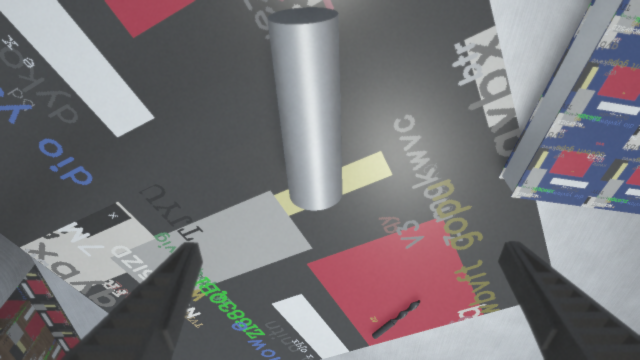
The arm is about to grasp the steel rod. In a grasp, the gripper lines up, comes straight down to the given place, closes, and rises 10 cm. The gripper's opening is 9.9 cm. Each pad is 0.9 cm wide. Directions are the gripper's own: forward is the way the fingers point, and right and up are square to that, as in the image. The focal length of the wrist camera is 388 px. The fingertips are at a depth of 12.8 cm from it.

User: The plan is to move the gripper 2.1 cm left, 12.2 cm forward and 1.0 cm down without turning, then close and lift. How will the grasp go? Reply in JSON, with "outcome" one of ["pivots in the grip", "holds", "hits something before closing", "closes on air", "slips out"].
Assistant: {"outcome": "holds"}

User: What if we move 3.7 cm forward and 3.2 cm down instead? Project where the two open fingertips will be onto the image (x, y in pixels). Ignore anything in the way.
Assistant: (233, 242) and (451, 241)

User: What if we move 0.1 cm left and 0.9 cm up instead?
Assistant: (193, 231) and (506, 231)
